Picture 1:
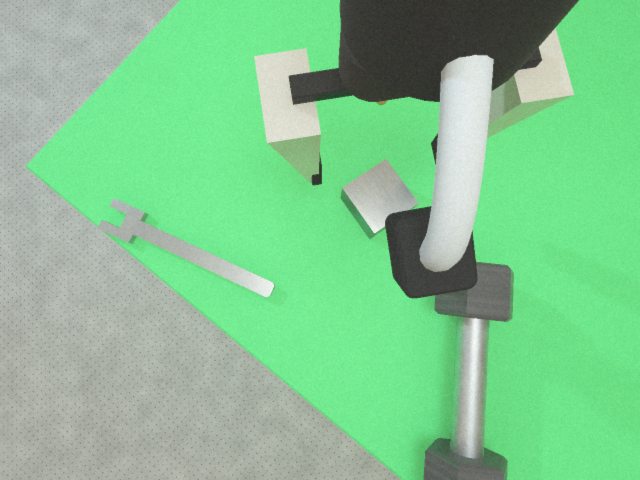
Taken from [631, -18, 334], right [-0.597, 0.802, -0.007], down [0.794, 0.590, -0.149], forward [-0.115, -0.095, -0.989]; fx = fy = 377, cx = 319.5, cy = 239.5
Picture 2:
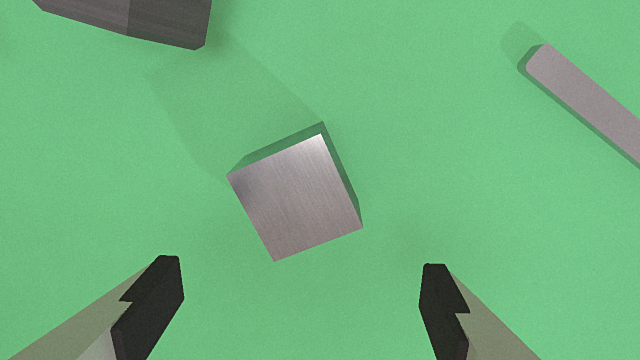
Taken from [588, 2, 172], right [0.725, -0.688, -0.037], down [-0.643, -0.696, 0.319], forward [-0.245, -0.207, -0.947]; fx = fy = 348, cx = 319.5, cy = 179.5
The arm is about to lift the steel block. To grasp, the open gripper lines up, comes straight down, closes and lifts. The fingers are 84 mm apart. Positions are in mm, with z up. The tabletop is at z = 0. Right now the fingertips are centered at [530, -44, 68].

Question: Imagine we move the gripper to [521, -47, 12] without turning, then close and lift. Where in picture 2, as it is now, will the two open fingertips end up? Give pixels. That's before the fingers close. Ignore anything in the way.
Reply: [221, 227] and [384, 232]

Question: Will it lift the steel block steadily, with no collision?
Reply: No.

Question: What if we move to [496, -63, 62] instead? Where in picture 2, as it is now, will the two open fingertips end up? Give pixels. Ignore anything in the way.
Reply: [172, 346] and [378, 354]

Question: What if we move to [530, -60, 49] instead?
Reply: [230, 274] and [433, 281]

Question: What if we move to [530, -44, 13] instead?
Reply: [227, 213] and [394, 218]
